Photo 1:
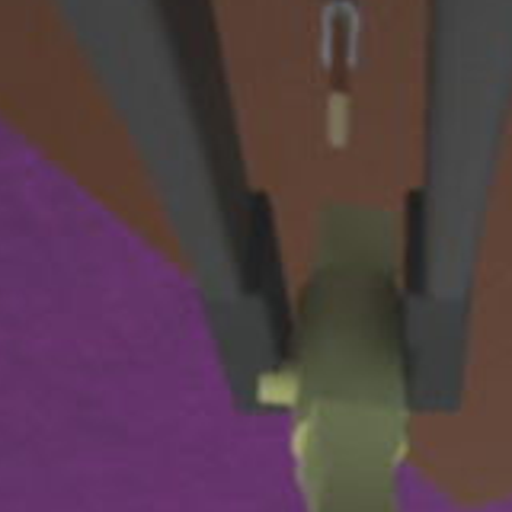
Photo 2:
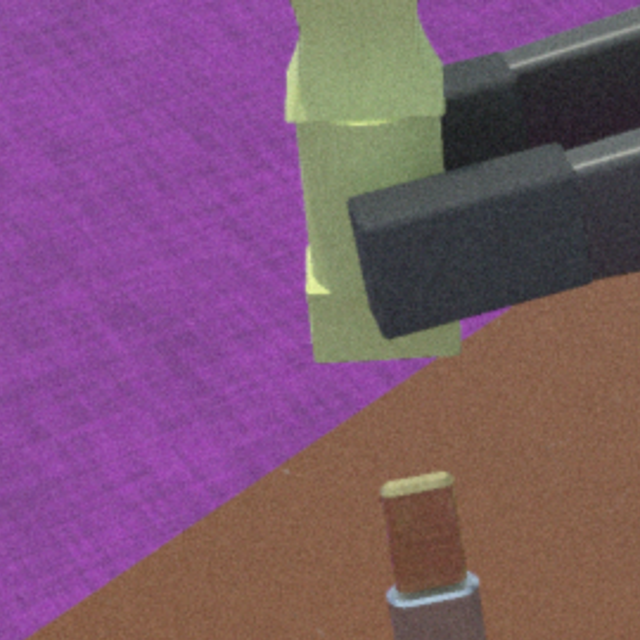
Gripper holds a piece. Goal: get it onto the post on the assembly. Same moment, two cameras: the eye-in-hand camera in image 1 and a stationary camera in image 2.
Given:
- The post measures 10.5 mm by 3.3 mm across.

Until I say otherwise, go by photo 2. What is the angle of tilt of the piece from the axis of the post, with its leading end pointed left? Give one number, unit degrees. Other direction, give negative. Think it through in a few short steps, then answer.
Leading end at (388, 335)
30 mm back along its center line: (369, 136)
If it were straight, that would be at (357, 137)
The difference has a component of 12.1 px right
At about 8.05 px/mm, that's 12.1 / 8.05 = 1.5 mm
Its tail end leans asin(1.5 / 30) = 3° that way, so its leading end points left
Answer: 3
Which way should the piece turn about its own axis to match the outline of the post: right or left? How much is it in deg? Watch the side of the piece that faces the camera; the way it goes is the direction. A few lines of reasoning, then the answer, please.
Across its leading end, its midline runs from (314, 339) to (460, 331)
Matched to the post, that would run from (315, 345) to (459, 325)
So it's rolled about 9° left
Answer: right, 9°
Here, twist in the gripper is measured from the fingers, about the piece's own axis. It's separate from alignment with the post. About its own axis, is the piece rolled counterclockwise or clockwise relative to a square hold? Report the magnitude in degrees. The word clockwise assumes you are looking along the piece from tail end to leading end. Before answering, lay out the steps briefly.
Across its leading end, its midline runs from (314, 339) to (460, 331)
Square in the fingers, that would run from (316, 348) to (458, 321)
So it's rolled about 14° clockwise
Answer: clockwise, 14°
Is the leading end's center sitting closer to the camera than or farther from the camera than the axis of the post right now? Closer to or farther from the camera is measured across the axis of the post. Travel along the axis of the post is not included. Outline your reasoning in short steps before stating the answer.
Photo 2: leading end at (388, 335), post at (416, 480)
Photo 1: leading end at (349, 253), post at (338, 124)
Let g be the gap along the axis, d the offset away from photo 2's camera, and s the offset to the right in photo 2
s ≈ -0.7 mm
In photo 2 it looks 19.5 mm out along the axis: 0.8 g + 0.6 d = 19.5
In photo 1 it looks 2.1 mm across the axis (right is positive): -1.0 d + 0.08 s = 2.1
Solving: g = 26.0 mm, d = -2.2 mm
Answer: closer
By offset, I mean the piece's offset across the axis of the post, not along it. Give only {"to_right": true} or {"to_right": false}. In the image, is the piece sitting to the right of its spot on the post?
{"to_right": false}
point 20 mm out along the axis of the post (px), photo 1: (336, 219)
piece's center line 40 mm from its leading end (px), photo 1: (349, 466)
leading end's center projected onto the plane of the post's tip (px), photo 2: (412, 490)
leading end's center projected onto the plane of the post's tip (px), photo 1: (350, 129)
